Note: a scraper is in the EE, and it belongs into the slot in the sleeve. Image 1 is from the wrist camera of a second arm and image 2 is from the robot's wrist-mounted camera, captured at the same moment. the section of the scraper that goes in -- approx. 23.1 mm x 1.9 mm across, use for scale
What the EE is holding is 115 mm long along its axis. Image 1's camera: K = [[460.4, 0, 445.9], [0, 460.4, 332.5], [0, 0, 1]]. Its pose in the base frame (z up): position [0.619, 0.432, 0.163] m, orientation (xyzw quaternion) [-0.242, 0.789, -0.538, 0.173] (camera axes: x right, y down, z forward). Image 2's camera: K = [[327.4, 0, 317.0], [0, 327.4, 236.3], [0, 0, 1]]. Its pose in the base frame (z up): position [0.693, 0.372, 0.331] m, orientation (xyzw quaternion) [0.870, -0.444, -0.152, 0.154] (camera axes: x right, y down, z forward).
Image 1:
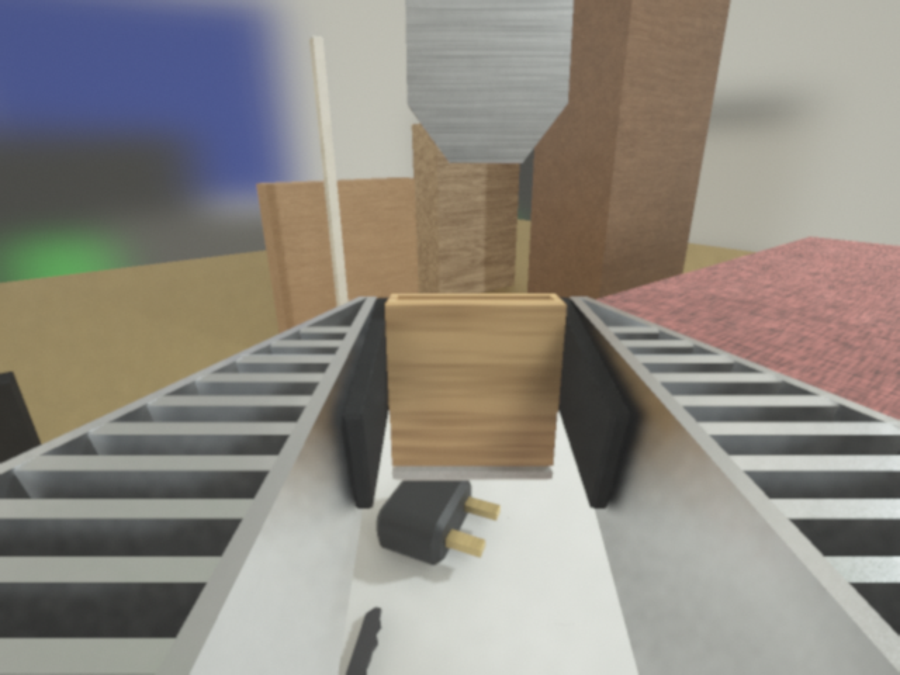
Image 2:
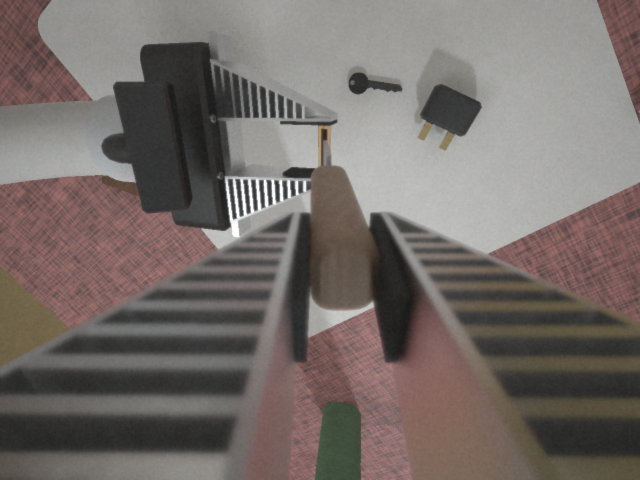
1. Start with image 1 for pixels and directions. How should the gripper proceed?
Tilt the scraper's rear end 4° toward the viewer, pivoting on its leading end. Move the scraper 1 mm to the left and 1 mm toward the viewer. Then guide it straight in.
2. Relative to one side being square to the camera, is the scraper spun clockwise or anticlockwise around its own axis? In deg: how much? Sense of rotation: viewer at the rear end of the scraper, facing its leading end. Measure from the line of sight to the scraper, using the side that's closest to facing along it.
anticlockwise, 5°
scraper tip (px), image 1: (485, 162)
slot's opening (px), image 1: (474, 297)
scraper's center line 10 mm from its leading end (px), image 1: (487, 89)
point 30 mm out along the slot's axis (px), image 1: (478, 89)
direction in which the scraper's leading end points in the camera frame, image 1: [0.00, 0.97, 0.22]
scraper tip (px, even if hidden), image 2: (324, 161)
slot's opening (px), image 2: (324, 151)
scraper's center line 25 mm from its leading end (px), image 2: (326, 173)
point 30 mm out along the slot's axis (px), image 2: (321, 162)
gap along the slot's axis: 20 mm
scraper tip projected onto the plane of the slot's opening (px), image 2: (326, 154)
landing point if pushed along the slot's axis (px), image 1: (482, 295)
